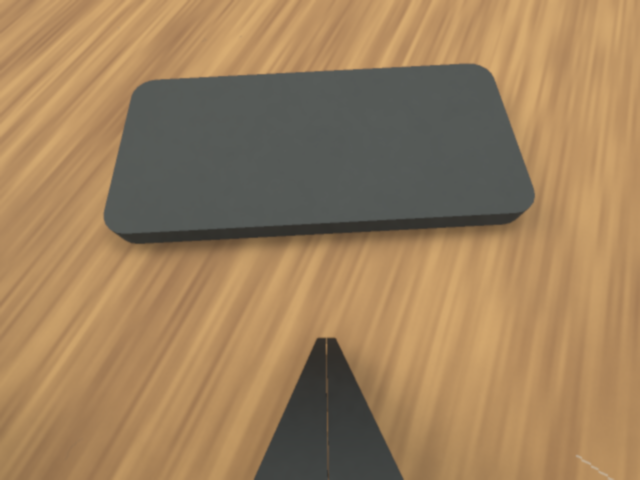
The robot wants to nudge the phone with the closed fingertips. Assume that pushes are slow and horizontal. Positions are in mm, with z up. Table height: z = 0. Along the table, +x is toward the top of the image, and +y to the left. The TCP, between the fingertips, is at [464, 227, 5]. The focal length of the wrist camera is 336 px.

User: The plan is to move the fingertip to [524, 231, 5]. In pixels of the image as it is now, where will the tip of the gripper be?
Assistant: [316, 179]

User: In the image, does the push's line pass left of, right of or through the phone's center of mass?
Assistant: Through it

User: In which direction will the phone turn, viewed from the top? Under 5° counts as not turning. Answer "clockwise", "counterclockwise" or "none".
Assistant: none
